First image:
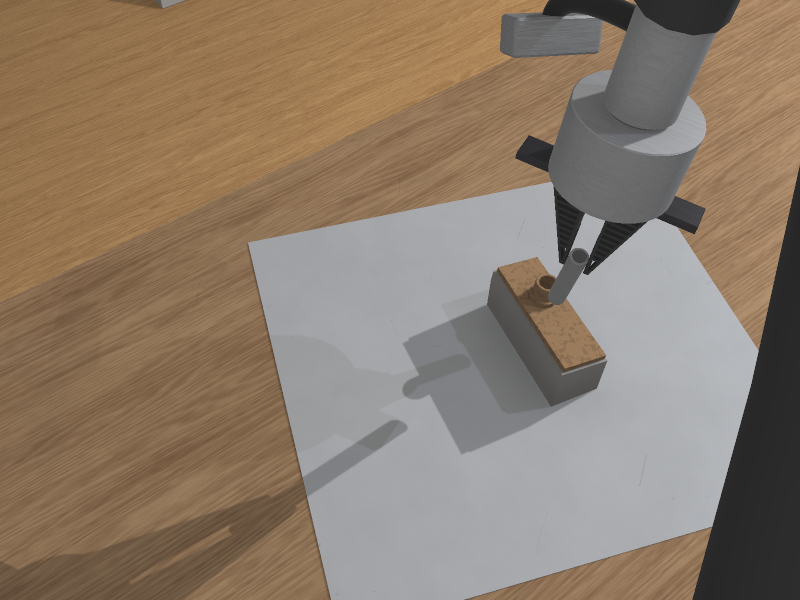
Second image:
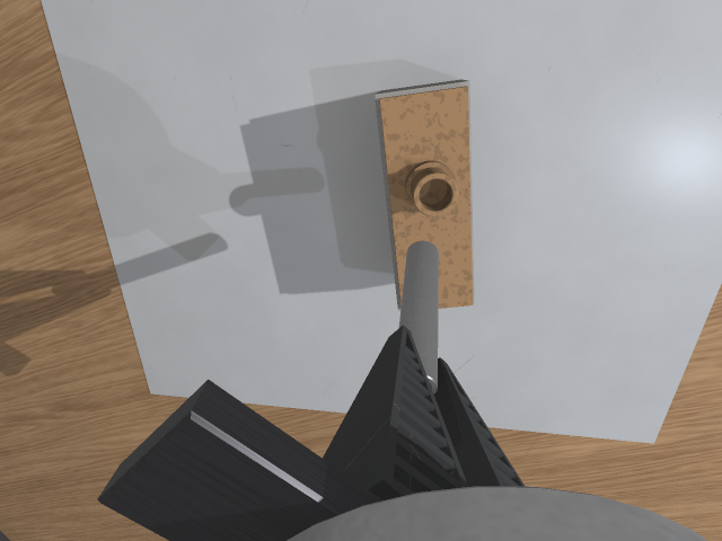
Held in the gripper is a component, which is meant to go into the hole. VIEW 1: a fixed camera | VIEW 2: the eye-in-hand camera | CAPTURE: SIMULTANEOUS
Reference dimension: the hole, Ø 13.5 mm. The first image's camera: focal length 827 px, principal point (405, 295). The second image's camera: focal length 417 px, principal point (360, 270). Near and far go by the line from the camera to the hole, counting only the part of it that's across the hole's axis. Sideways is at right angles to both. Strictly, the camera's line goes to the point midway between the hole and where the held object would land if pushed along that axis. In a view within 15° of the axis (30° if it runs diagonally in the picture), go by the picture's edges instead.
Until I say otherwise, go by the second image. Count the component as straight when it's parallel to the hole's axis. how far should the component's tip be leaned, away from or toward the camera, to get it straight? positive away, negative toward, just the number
+10.4°
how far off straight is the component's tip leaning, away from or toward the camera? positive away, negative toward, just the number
-10.4°
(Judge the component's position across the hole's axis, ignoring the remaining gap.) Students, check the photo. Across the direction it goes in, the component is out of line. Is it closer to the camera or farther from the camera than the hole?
Farther
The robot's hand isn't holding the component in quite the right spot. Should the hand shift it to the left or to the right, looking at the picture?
It should shift it to the right.
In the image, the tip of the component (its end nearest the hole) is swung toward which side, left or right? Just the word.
right
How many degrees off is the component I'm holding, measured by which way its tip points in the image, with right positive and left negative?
12.6°
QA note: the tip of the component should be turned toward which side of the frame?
Left
